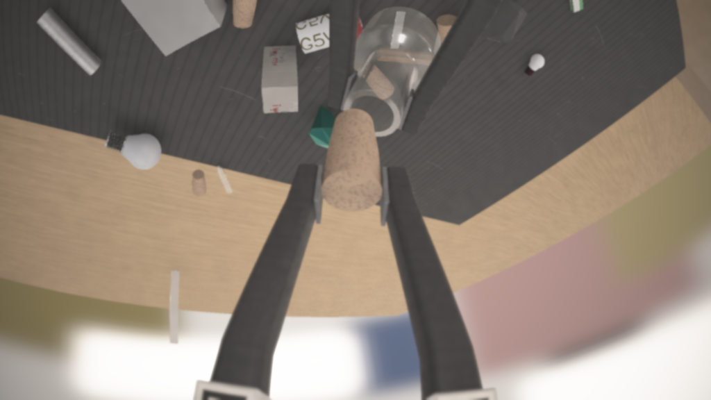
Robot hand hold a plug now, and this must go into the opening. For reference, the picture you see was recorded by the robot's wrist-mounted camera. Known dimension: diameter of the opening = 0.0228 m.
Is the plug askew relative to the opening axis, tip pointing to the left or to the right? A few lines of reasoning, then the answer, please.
Tip at (353, 124)
30 mm back along its center line: (352, 167)
If it were straight, that would be at (333, 169)
The difference has a component of 16.6 px to the right
At about 2.4 px/mm, that's 16.6 / 2.4 = 6.9 mm
Its rear end leans asin(6.9 / 30) = 13° that way, so its tip points to the left
=> Left
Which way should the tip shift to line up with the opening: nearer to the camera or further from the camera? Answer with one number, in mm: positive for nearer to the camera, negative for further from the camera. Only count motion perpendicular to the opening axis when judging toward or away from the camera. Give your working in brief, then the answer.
Tip at (353, 124), opening at (371, 114)
Gap along the axis ≈ 9.4 mm
Pushed straight in, it lands at (359, 112)
Its miss has a component of 3.1 px further from the camera
Scale that way ≈ 1.5 px/mm
Offset = 3.1 / 1.5 = 2.1 mm
=> +2.1
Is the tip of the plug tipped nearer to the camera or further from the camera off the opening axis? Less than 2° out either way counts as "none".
Further
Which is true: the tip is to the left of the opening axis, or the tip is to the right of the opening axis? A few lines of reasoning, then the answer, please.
Tip at (353, 124), opening at (371, 114)
Gap along the axis ≈ 9.4 mm
Pushed straight in, it lands at (359, 112)
Its miss has a component of 11.9 px to the left
Scale that way ≈ 2.02 px/mm
Offset = 11.9 / 2.02 = 5.9 mm
=> Left
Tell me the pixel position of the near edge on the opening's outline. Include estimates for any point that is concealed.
(379, 98)
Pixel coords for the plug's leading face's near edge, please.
(359, 109)
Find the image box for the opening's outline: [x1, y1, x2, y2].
[349, 95, 393, 132]
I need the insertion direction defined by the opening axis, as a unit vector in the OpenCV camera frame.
[0.28, -0.78, 0.56]
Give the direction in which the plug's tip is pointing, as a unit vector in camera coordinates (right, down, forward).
[0.02, -0.75, 0.66]
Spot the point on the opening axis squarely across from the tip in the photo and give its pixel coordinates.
(366, 126)
